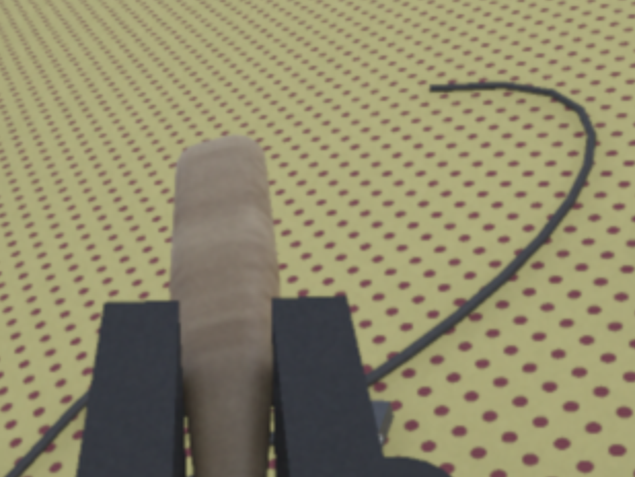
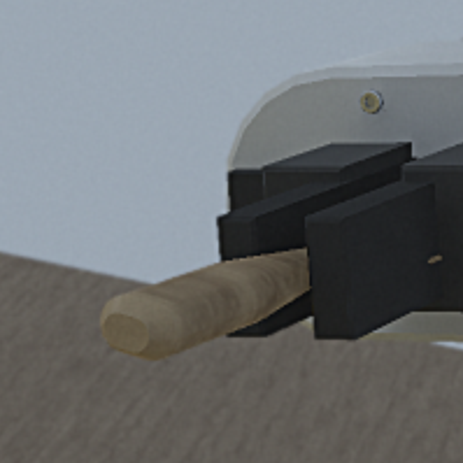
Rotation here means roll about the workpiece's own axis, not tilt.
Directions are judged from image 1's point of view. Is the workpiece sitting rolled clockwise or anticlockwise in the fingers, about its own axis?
Anticlockwise
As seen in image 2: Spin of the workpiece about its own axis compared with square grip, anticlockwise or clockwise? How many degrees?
Clockwise, 14°
